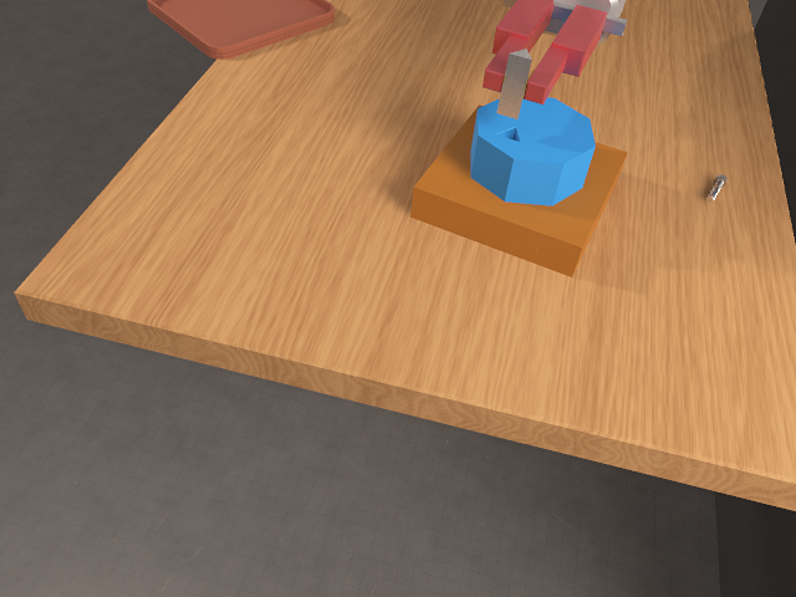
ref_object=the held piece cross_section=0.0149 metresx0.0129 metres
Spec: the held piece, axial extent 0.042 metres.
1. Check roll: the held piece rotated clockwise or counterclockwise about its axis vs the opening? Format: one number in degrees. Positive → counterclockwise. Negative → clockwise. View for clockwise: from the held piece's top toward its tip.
2
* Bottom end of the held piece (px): (509, 113)
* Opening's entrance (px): (510, 134)
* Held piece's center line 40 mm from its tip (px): (521, 57)
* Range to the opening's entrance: 50.9 cm
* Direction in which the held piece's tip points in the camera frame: [-0.09, 0.70, 0.71]
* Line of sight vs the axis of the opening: 57°
